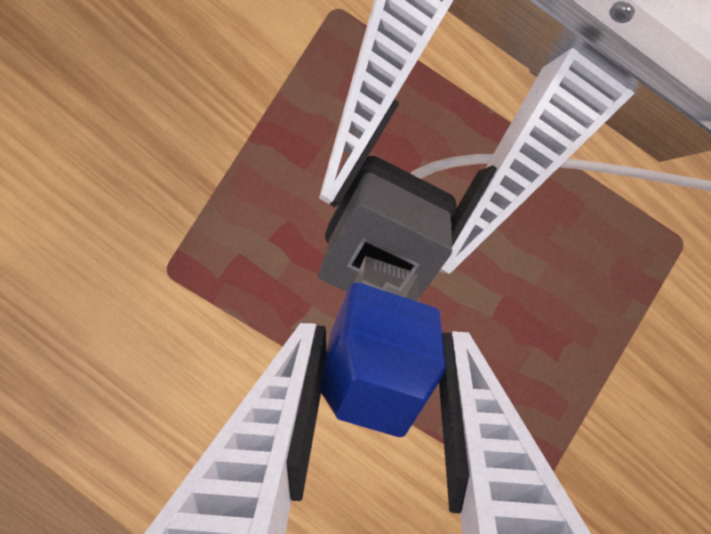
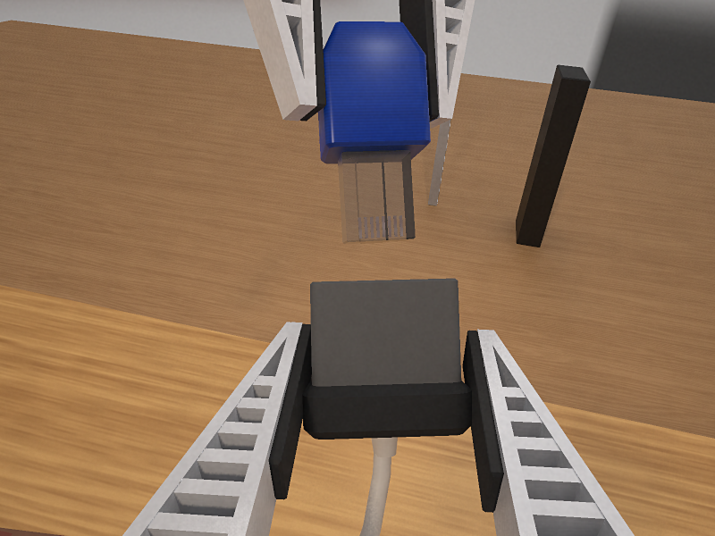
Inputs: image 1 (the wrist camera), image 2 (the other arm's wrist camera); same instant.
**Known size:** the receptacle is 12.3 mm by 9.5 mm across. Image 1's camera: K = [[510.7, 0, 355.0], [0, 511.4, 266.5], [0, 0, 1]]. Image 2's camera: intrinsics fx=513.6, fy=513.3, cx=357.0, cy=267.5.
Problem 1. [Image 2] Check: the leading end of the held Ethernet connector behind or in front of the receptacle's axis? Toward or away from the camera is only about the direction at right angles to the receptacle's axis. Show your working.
Image 2: tip at [378, 241], receptacle at [380, 281]
Image 1: tip at [386, 276], receptacle at [382, 265]
Let g be the gap along the axis, d the offset away from image 2's camera, and s the offset to the right in image 2
s ≈ -0.2 mm
In image 2 it looks 6.9 mm out along the axis: 1.0 g - 0.02 d = 6.9
In image 1 it looks 2.3 mm out along the axis: 0.57 g + 0.75 d - 0.33 s = 2.3
Solving: g = 6.9 mm, d = -2.2 mm
So: In front
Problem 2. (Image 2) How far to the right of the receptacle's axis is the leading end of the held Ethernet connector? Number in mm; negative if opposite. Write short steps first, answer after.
Tip at [378, 241], receptacle at [380, 281]
Gap along the axis ≈ 6.8 mm
Pushed straight in, it lands at [379, 281]
Its miss has a component of 1.0 px to the left
Scale that way ≈ 5.74 px/mm
Offset = 1.0 / 5.74 = 0.2 mm
So: -0.2
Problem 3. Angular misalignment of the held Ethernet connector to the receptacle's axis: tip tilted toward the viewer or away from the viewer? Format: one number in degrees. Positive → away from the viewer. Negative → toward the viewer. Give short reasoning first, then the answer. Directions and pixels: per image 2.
Tip at [378, 241]
30 mm back along its center line: [367, 68]
If it were straight, that would be at [373, 71]
The difference has a component of 3.6 px toward the viewer
At about 2.47 px/mm, that's 3.6 / 2.47 = 1.5 mm
Its back end leans asin(1.5 / 30) = 3° that way, so its tip points away from the viewer
So: +3
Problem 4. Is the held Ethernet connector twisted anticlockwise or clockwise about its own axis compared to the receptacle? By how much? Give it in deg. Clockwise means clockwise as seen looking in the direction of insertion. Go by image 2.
7° anticlockwise
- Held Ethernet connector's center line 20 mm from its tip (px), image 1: [383, 340]
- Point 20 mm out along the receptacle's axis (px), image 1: [373, 324]
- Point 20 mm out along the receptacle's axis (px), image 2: [377, 169]
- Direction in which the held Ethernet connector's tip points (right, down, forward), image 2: [0.06, 1.00, 0.00]
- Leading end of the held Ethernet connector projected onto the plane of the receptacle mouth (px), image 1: [388, 258]
